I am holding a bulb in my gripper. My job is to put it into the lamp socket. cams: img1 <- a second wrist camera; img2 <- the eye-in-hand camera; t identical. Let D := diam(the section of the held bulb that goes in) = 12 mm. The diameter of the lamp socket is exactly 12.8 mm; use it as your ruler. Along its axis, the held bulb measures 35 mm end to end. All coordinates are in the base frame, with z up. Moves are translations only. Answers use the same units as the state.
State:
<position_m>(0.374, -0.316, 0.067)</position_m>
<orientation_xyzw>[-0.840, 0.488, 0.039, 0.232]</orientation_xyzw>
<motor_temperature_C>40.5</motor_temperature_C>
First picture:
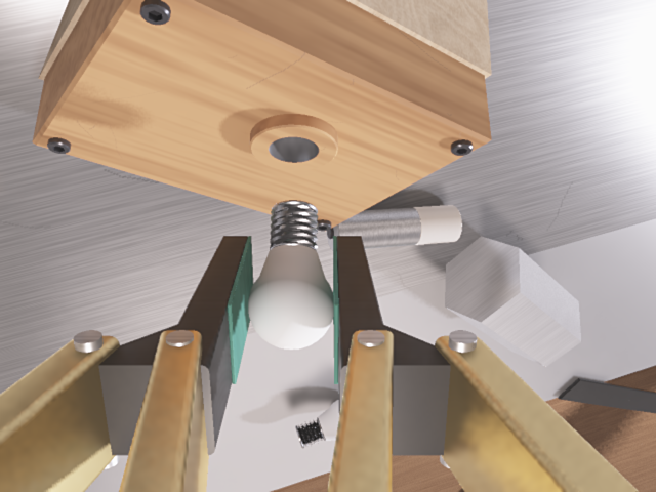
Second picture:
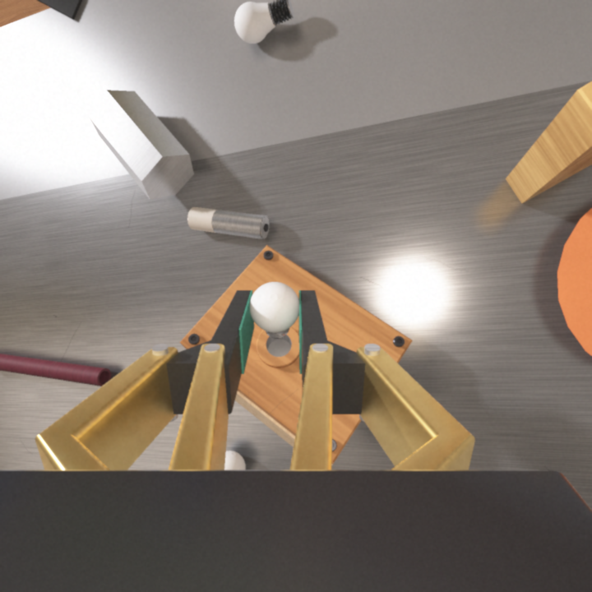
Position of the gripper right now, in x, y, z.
(0.374, -0.316, 0.067)
